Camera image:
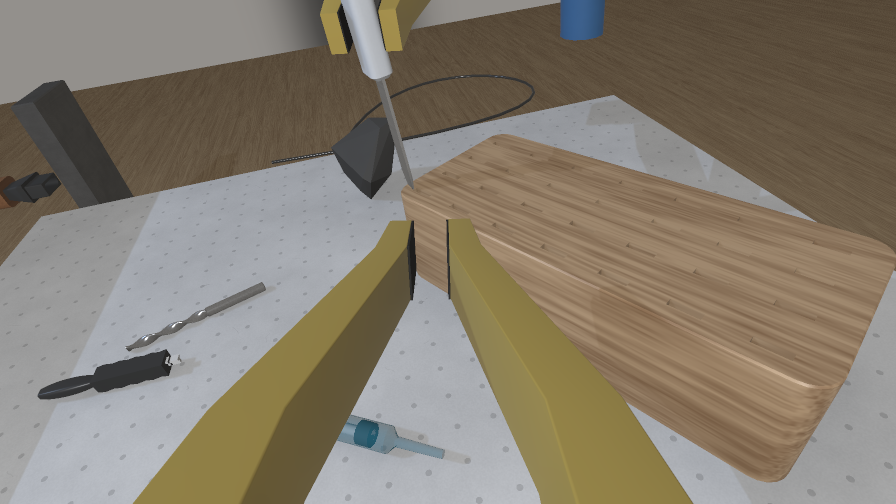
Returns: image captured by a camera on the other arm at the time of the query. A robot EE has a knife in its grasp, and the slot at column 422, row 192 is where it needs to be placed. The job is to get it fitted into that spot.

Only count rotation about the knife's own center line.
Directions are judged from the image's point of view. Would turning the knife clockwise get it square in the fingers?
yes
